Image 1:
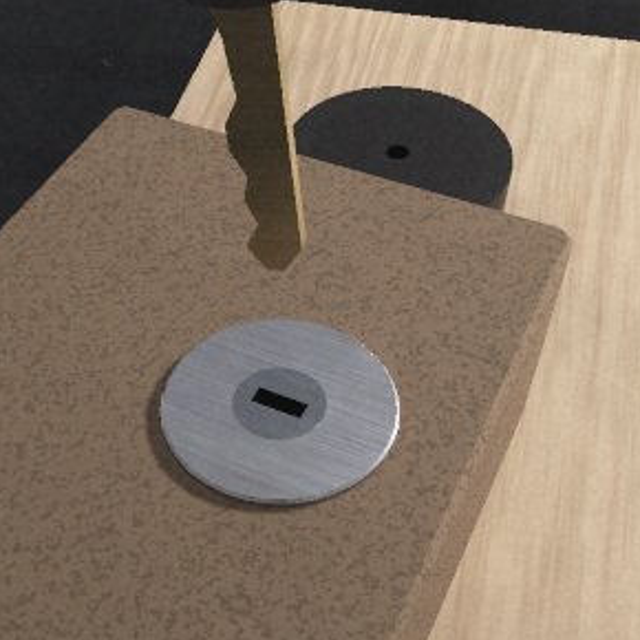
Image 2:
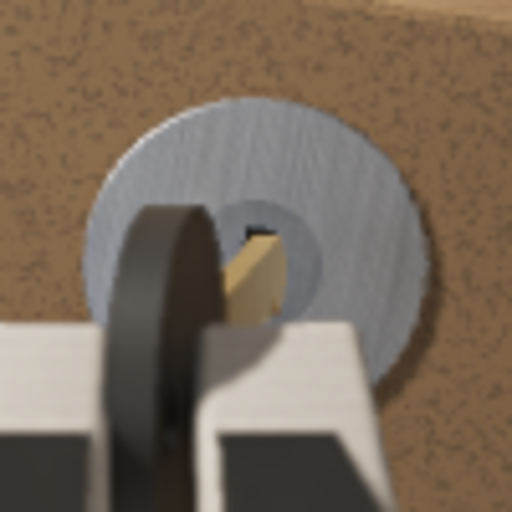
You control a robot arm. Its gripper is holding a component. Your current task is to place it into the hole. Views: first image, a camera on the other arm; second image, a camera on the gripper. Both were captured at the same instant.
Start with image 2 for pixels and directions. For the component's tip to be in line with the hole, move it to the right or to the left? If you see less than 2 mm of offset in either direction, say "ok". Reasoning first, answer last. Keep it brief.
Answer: Tip at [274, 269], hole at [254, 266]
Gap along the axis ≈ 27.6 mm
Pushed straight in, it lands at [288, 260]
Its miss has a component of 34.7 px to the right
Scale that way ≈ 10.93 px/mm
Offset = 34.7 / 10.93 = 3.2 mm
Final answer: left

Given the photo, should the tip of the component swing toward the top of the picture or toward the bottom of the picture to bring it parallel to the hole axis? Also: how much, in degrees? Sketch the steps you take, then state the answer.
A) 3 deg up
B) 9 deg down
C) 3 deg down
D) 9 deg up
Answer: Tip at [274, 269]
50 mm back along its center line: [134, 433]
If it were straight, that would be at [228, 299]
The difference has a component of 135.1 px toward the bottom of the picture
At about 17.93 px/mm, that's 135.1 / 17.93 = 7.5 mm
Its rear end leans asin(7.5 / 50) = 9° that way, so its tip points toward the top of the picture
Final answer: B

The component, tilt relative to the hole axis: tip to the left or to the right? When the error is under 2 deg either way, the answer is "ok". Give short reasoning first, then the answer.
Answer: Tip at [274, 269]
50 mm back along its center line: [134, 433]
If it were straight, that would be at [228, 299]
The difference has a component of 96.0 px to the left
At about 18.67 px/mm, that's 96.0 / 18.67 = 5.1 mm
Its rear end leans asin(5.1 / 50) = 6° that way, so its tip points to the right
Final answer: right

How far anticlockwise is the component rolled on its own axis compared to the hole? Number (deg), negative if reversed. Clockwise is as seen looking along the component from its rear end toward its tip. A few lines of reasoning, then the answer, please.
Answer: Across its tip, its midline runs from [261, 269] to [286, 269]
Matched to the hole, that would run from [262, 267] to [286, 271]
So it's rolled about 10° anticlockwise
Final answer: 10
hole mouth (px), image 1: [279, 402]
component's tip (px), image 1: [278, 265]
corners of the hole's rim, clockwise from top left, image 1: [259, 387], [308, 404], [300, 418], [250, 400]
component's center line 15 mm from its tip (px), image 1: [260, 142]
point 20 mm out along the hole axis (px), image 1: [279, 294]
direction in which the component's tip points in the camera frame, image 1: [0.14, 0.72, 0.68]
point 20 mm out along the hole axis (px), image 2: [239, 273]
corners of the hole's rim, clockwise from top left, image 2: [247, 225], [275, 230], [260, 306], [232, 301]
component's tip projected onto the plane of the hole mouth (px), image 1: [277, 421]

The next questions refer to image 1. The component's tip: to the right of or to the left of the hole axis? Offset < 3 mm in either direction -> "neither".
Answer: neither
